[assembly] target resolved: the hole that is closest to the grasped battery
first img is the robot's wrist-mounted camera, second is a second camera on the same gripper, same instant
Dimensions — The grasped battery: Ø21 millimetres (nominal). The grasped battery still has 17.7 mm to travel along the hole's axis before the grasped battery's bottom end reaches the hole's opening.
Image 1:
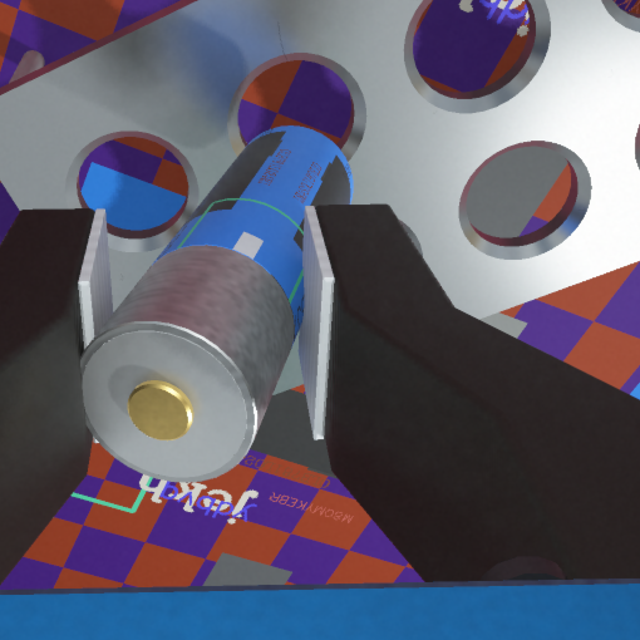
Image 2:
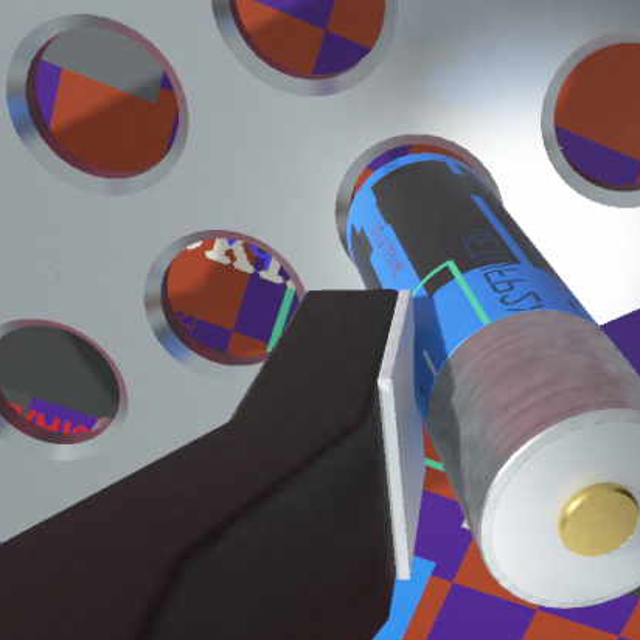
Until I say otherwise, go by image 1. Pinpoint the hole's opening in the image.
(296, 122)
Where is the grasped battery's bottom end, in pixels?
(293, 184)
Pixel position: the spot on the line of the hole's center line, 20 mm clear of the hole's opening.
(307, 165)
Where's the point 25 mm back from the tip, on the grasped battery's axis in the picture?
(259, 241)
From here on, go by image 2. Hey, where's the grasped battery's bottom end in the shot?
(422, 226)
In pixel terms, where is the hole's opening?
(420, 219)
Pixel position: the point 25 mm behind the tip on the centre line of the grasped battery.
(467, 301)
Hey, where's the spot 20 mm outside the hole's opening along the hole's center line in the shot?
(408, 263)
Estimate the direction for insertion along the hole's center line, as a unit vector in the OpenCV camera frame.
[-0.01, -0.47, 0.88]
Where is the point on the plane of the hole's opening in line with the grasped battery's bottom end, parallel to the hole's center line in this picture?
(432, 190)
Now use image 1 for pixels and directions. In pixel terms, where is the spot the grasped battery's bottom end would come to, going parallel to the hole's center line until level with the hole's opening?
(285, 144)
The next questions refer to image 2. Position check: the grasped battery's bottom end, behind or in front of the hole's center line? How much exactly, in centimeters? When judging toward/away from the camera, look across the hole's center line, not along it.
0.49 cm in front
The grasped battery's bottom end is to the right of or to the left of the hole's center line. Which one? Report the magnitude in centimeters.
0.06 cm right
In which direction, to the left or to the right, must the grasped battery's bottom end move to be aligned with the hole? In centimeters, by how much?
0.06 cm left
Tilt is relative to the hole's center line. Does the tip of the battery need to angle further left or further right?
Further right
